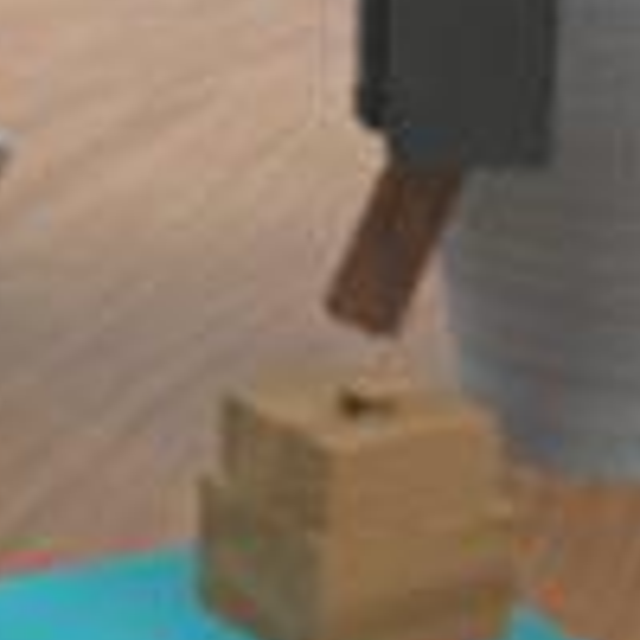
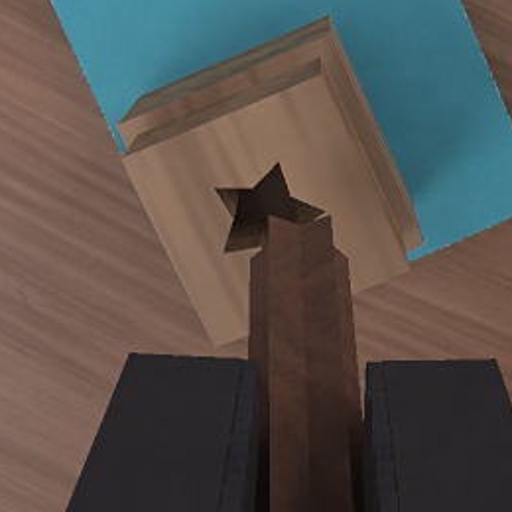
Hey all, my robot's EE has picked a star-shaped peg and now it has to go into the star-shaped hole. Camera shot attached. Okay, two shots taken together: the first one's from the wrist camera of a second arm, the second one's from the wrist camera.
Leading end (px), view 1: (356, 325)
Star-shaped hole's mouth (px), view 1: (359, 405)
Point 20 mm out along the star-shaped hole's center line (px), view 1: (365, 250)
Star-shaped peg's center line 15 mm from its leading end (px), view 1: (404, 215)
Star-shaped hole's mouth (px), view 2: (266, 217)
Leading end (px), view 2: (299, 246)
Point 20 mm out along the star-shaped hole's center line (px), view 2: (255, 283)
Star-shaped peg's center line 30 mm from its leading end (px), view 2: (308, 484)
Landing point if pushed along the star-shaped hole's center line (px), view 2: (301, 218)
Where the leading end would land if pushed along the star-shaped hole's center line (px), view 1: (353, 395)
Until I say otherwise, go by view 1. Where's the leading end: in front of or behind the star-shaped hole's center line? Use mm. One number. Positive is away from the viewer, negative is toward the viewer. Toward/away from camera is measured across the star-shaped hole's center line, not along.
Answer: 3.7
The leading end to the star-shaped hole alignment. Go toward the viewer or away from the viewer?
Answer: Toward
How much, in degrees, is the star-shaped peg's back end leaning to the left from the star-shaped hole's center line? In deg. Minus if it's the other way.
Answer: -20.5
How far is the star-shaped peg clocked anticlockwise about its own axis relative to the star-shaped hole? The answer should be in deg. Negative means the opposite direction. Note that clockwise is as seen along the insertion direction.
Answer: -24.7
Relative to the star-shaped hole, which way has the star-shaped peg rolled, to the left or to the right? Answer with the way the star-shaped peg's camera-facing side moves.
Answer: Left
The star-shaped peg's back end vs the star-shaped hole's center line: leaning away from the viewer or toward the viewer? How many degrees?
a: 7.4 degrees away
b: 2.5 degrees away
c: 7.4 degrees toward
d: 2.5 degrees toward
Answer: a
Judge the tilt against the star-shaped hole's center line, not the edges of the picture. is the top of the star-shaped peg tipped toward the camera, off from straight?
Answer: no
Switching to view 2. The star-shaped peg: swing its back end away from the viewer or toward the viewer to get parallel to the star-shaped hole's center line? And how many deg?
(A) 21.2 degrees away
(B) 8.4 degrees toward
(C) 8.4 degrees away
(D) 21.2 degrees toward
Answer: D
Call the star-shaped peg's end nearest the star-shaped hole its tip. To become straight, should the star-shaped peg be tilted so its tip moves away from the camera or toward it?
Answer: It should be tilted so its tip moves away from the camera.
